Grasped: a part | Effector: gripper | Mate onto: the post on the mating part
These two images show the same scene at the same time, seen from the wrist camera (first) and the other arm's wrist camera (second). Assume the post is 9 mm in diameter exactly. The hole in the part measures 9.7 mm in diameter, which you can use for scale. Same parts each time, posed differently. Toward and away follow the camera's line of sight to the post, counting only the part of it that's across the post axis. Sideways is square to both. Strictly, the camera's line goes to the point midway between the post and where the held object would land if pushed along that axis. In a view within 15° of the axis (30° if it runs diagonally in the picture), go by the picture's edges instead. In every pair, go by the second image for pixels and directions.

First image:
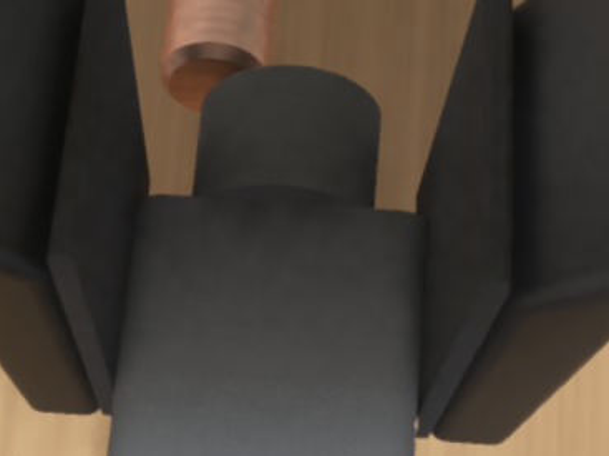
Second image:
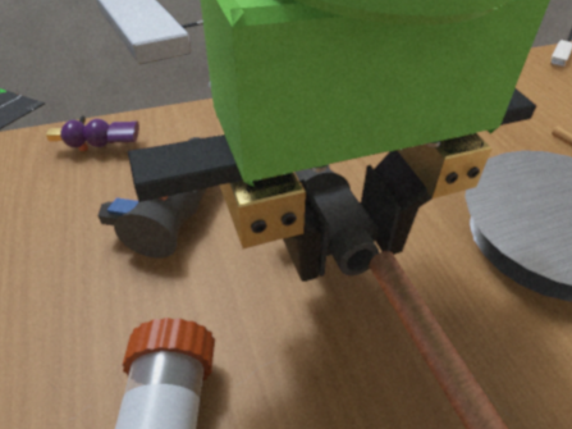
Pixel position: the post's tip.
(380, 259)
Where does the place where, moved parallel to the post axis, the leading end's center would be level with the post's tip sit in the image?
(362, 264)
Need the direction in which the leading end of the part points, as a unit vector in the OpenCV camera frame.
[0.40, 0.58, -0.71]

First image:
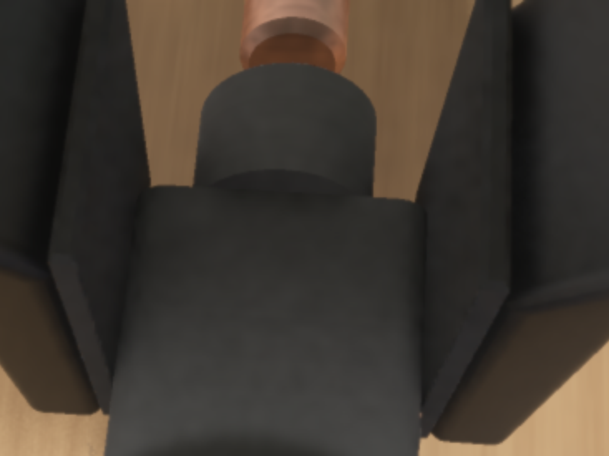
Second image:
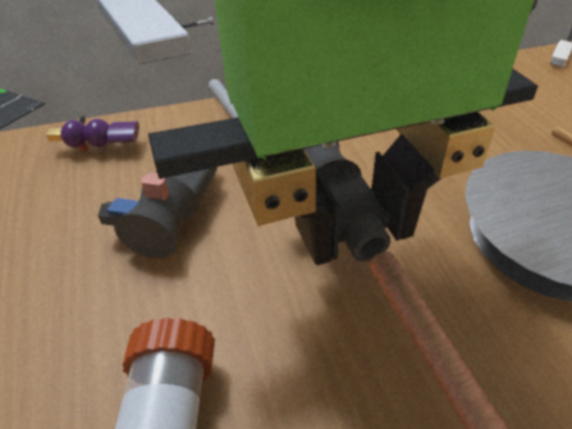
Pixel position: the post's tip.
(380, 259)
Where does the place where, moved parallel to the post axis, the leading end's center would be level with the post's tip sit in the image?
(380, 259)
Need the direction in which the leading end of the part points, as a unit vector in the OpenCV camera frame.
[0.40, 0.63, -0.66]

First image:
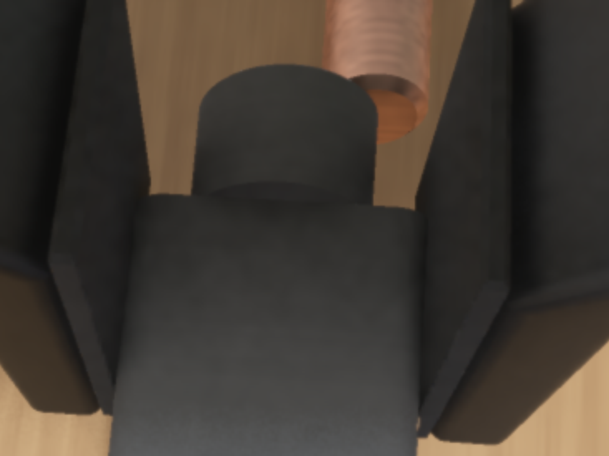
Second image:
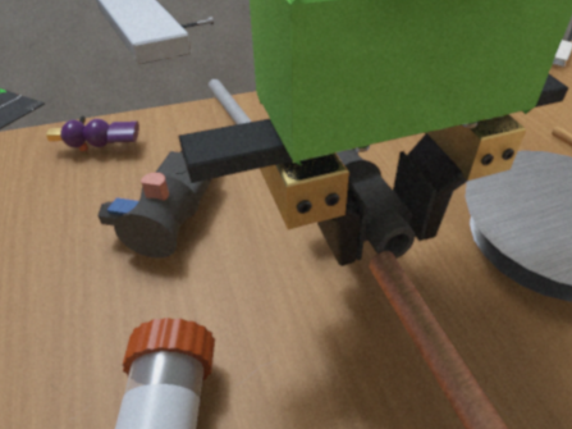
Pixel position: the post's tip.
(380, 259)
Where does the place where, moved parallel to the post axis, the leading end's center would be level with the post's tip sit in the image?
(399, 249)
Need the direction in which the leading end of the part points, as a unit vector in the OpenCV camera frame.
[0.41, 0.58, -0.70]
